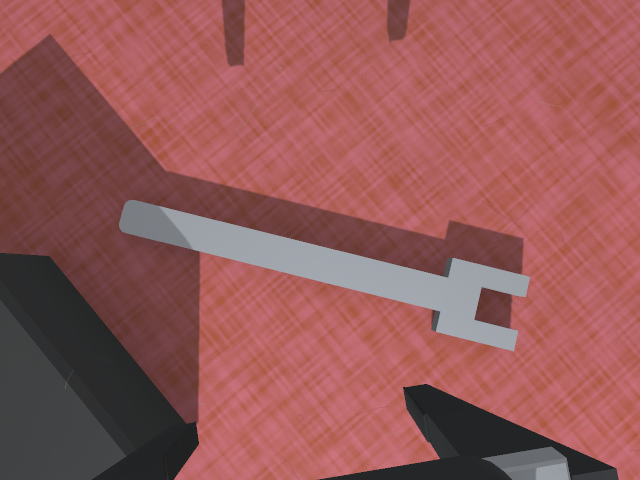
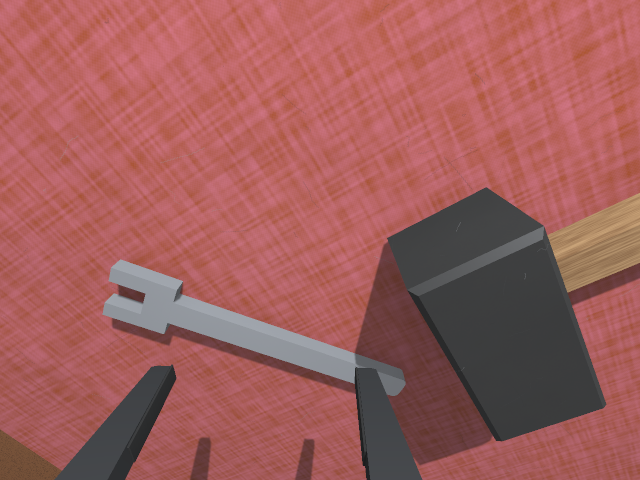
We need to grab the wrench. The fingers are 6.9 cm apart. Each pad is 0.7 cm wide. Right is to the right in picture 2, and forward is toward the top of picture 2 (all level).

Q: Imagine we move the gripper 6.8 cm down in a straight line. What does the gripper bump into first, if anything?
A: Nothing
